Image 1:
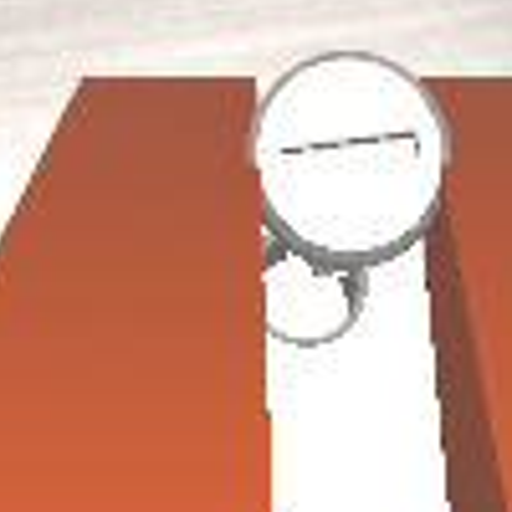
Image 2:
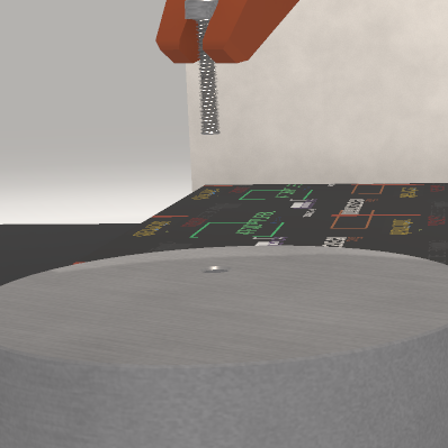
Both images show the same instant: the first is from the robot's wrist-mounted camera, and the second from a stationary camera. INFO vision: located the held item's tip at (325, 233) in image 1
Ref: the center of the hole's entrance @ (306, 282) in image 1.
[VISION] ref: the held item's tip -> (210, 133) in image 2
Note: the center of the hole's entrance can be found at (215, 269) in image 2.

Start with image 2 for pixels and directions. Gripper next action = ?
It's lined up and straight, so guide it straight in.
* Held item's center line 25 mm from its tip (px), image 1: (348, 158)
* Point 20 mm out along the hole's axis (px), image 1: (318, 242)
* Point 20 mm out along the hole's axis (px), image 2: (211, 173)
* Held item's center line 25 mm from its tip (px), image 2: (204, 6)
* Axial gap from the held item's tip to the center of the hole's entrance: 27.9 mm
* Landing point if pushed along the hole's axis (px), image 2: (217, 269)
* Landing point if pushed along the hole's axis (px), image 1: (307, 290)

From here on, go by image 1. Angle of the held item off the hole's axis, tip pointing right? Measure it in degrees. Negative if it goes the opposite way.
0
